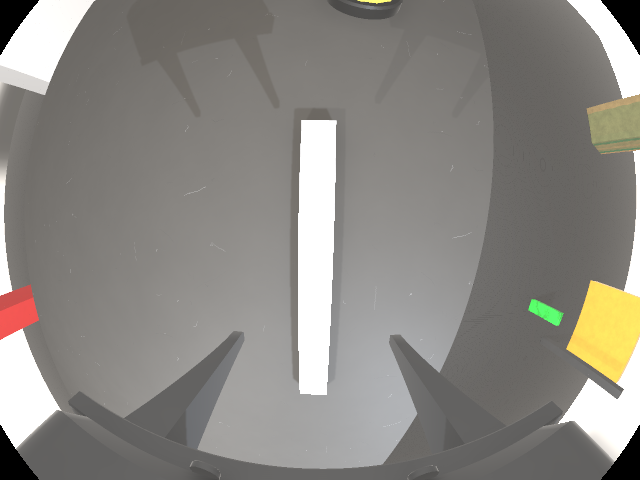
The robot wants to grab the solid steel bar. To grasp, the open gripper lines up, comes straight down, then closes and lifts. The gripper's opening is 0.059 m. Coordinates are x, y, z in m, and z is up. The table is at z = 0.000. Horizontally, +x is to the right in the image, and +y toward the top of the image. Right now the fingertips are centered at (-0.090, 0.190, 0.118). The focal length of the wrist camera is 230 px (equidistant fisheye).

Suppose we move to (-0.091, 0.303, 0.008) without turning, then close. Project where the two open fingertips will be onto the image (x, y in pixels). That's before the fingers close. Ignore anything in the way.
(282, 134) and (352, 135)

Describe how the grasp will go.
It swings in the fingers, since they grip too far from its center of mass.
